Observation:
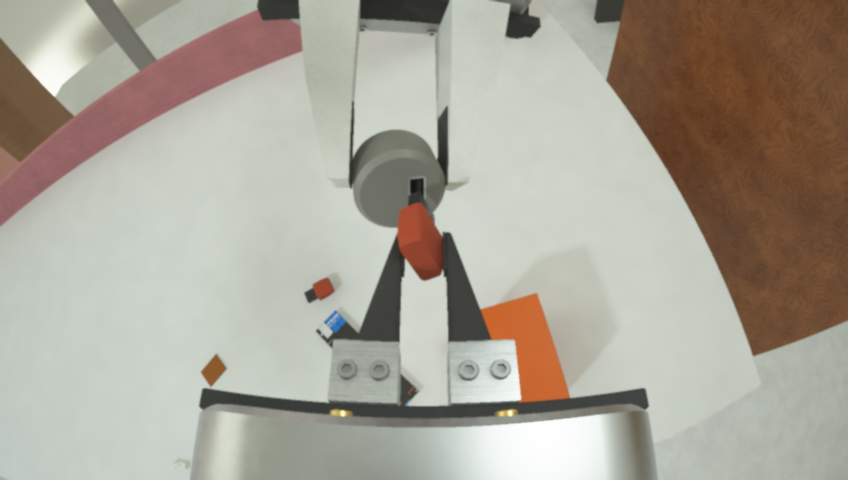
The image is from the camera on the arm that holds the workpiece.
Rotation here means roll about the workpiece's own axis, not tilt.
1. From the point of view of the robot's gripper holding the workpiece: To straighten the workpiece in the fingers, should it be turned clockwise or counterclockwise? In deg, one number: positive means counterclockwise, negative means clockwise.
-26.9

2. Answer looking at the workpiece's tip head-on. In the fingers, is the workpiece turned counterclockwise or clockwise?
clockwise

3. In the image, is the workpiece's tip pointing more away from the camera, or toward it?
away
